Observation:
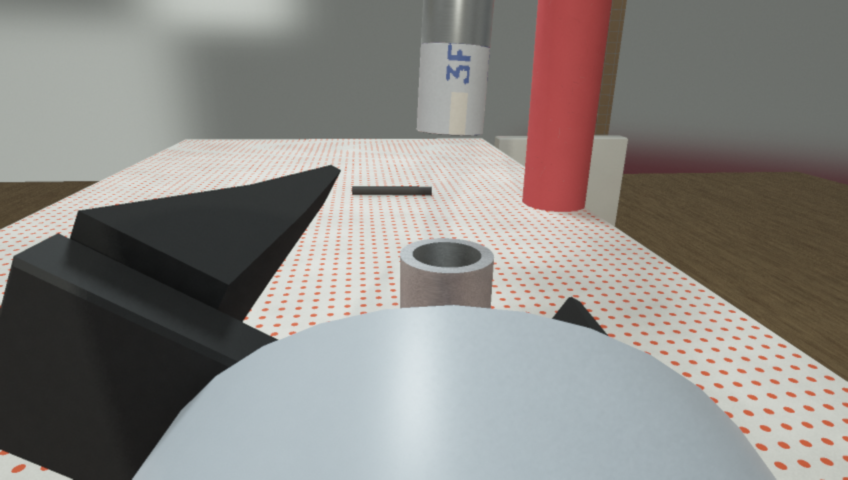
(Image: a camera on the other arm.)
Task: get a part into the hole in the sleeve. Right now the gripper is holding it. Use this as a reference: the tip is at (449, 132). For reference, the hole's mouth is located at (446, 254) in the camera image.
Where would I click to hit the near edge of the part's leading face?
(449, 135)

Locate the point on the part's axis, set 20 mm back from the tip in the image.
(454, 66)

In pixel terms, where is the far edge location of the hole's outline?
(447, 242)

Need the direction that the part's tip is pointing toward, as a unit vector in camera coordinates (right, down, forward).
[-0.06, 0.96, 0.29]

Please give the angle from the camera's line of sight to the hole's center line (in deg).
68

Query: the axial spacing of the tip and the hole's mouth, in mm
41.1

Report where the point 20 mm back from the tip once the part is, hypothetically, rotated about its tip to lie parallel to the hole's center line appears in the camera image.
(451, 66)

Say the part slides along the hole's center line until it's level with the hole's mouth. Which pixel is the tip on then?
(445, 252)

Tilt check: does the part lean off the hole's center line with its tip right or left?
Left

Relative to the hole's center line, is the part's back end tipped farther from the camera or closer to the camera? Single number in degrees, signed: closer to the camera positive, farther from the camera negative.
-3

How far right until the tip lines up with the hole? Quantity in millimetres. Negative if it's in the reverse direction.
+0.4

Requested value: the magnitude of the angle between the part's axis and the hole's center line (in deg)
4

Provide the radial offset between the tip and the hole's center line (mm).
1.1
